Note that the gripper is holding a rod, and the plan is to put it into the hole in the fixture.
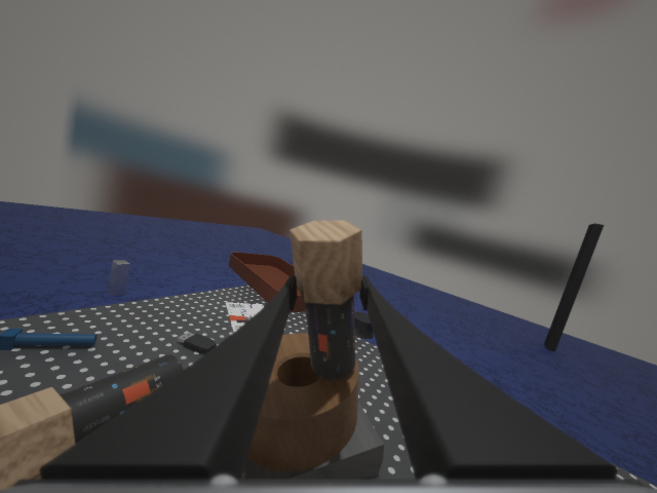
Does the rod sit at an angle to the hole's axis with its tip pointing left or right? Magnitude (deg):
3.7° right
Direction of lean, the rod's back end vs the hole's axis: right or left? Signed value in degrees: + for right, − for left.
-3.7
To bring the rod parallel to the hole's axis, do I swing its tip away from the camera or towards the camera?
Towards
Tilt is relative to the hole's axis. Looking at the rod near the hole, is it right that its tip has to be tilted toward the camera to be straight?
Yes
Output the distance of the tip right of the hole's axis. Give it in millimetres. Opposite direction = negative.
23.8
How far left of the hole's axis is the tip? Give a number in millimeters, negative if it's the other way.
-23.8
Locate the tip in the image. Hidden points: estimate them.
(333, 361)
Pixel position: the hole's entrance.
(300, 368)
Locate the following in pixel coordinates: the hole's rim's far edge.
(301, 354)
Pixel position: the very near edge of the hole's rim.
(298, 384)
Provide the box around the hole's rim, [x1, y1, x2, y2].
[277, 354, 322, 384]
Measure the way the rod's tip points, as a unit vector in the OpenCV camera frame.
[0.06, 0.93, 0.37]
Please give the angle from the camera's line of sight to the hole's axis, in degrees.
53.1
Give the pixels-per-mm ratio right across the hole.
1.4
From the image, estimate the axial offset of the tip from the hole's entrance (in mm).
5.1
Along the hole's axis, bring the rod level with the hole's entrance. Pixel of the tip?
(333, 367)
